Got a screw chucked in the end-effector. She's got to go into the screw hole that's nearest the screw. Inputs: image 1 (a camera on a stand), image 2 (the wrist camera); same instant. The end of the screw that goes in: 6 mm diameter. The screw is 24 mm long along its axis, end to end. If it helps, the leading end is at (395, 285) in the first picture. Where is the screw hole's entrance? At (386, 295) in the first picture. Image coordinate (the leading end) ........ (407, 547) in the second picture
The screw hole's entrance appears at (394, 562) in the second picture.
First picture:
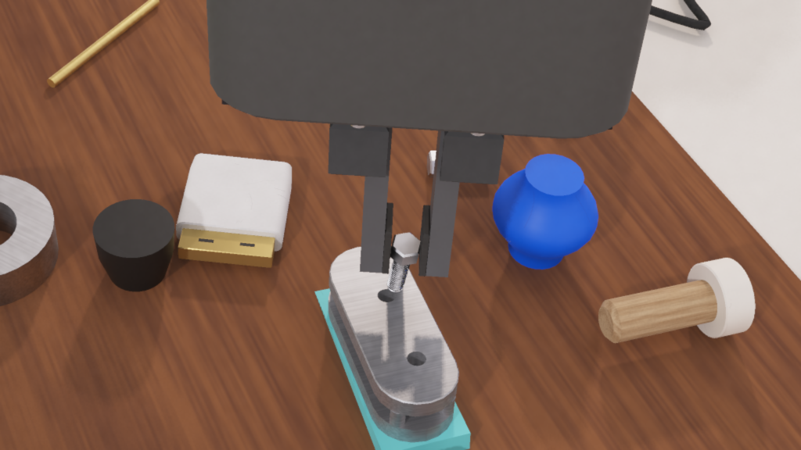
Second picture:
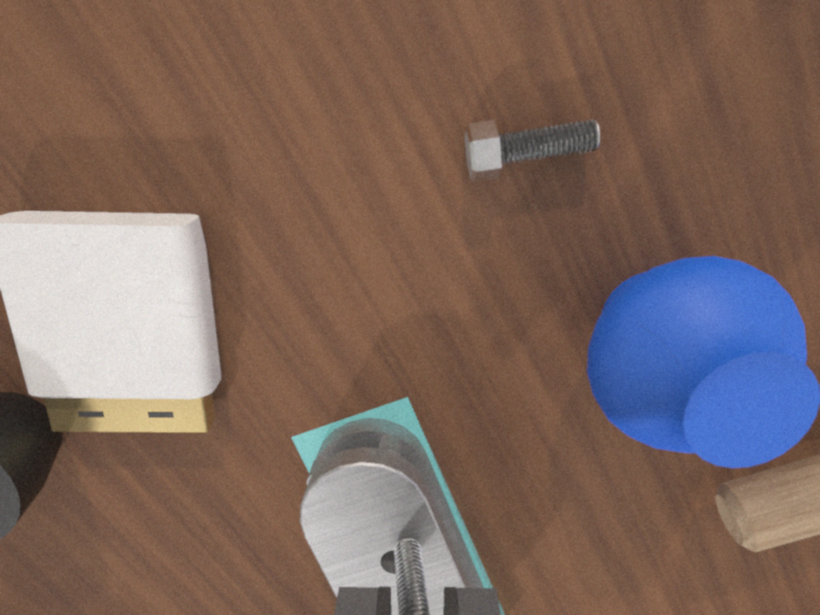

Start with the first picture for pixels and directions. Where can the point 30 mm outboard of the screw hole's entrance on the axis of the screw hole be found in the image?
(391, 229)
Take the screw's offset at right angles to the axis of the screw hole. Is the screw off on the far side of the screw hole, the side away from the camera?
Yes
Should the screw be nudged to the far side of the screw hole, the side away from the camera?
No
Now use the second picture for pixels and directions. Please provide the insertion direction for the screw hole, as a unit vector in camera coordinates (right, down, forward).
[0.01, -0.30, 0.95]
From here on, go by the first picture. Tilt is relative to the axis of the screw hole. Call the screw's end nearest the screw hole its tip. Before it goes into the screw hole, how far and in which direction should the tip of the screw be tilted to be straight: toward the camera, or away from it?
10° toward the camera
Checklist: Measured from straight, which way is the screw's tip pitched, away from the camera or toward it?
The tip is pitched 10° away from the camera.
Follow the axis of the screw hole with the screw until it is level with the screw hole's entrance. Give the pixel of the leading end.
(395, 286)
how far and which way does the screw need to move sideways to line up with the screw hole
2.6 mm left
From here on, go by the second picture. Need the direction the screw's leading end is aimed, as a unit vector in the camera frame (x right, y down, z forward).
[-0.10, -0.46, 0.88]
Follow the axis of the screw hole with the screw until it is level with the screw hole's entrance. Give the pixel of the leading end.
(407, 545)
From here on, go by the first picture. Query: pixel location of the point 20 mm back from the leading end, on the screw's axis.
(404, 250)
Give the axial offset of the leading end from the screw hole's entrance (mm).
0.7 mm
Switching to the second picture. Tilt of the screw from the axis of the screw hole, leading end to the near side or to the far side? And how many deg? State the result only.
Near side, 10 degrees
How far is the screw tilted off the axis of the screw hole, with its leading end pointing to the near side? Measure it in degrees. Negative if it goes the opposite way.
+10
